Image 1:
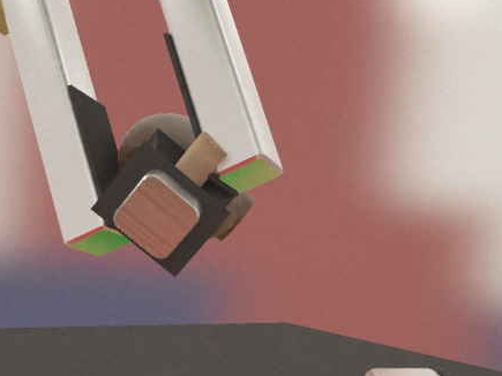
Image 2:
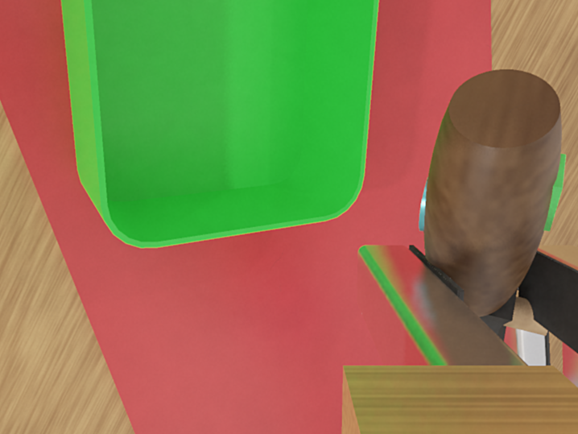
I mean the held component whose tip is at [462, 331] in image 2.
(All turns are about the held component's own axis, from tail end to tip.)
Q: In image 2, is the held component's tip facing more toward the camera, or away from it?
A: Away
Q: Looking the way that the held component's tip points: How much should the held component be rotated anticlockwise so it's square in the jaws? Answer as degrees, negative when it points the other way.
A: 24
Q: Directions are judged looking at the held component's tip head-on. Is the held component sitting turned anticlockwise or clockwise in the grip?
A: Anticlockwise
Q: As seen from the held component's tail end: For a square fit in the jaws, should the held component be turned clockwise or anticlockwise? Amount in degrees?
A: 24° anticlockwise
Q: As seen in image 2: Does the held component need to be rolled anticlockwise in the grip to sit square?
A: Yes
